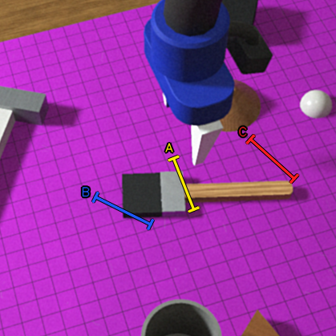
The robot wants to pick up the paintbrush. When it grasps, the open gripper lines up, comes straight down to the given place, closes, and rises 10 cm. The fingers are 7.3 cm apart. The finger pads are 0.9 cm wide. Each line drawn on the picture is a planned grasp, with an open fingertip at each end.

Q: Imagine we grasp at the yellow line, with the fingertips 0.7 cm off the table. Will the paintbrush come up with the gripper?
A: Yes
